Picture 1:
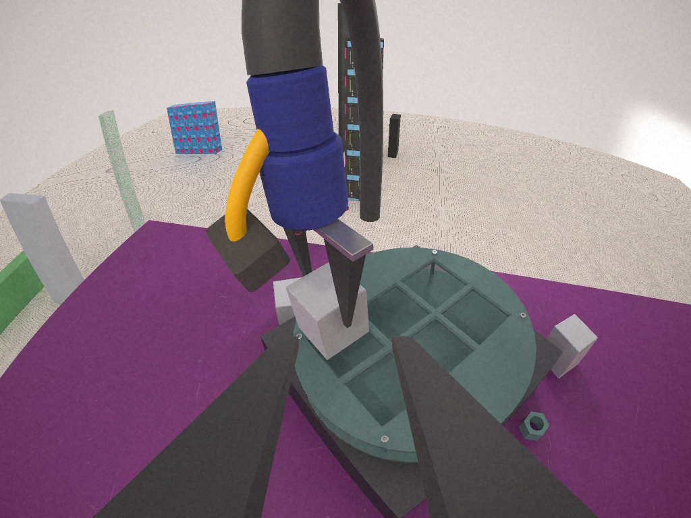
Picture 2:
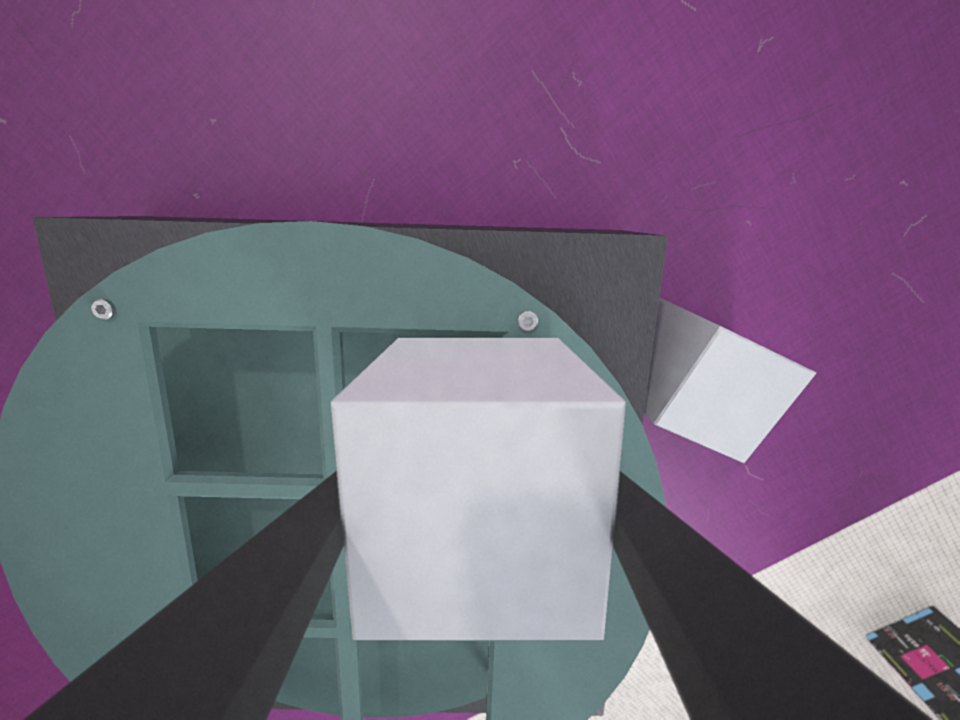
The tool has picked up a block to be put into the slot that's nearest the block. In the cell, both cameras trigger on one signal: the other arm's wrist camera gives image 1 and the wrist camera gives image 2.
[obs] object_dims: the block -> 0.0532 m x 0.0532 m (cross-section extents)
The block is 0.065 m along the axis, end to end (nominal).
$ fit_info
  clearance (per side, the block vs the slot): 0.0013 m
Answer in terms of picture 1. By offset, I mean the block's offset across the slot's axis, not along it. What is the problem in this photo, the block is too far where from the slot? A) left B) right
A
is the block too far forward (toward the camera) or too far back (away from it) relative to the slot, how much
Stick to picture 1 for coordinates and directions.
too far back, 17.7 mm
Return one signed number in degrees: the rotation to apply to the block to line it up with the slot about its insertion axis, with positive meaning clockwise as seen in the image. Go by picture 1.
2
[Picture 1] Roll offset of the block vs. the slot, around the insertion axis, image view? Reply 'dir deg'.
ccw 2
